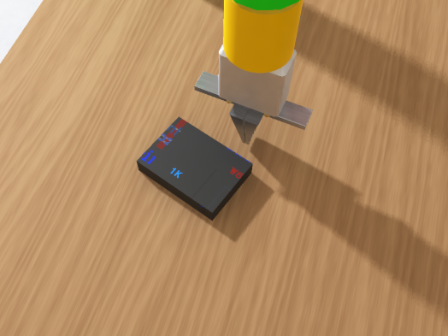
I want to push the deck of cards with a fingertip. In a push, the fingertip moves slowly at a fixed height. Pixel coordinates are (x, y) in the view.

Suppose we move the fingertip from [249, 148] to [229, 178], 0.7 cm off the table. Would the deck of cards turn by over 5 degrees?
Yes
